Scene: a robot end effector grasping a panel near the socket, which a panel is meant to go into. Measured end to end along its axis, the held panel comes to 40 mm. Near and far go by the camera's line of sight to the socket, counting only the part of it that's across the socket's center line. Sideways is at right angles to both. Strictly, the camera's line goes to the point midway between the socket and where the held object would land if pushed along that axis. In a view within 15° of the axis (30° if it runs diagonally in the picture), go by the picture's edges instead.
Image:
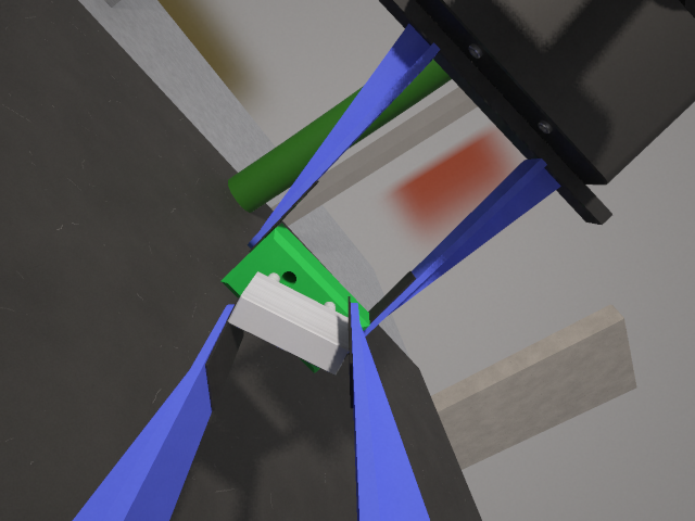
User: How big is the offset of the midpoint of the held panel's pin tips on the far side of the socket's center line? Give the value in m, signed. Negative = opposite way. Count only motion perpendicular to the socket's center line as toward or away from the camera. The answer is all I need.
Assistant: -0.0018
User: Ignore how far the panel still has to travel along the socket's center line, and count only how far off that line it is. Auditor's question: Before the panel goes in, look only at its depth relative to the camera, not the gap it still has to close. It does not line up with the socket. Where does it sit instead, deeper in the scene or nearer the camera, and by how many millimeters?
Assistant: Nearer the camera, 1.8 mm
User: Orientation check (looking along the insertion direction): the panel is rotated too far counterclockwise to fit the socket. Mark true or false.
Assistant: True
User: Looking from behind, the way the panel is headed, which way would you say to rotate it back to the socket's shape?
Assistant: Clockwise.
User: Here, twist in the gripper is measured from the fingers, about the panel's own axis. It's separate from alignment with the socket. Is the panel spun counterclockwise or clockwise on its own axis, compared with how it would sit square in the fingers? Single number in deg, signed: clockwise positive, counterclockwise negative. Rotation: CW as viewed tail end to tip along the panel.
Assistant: 29
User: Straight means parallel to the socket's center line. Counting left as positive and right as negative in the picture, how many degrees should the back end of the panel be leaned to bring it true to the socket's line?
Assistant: 3°
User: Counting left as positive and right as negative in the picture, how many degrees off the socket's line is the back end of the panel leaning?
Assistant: -3°
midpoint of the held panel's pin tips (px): (301, 292)
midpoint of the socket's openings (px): (310, 300)
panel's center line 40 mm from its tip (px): (289, 336)
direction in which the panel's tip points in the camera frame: [-0.01, -0.22, 0.97]
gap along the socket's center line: 0.0011 m
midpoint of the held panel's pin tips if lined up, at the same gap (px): (310, 301)
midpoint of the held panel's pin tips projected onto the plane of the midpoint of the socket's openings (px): (302, 291)
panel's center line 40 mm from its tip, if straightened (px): (282, 335)
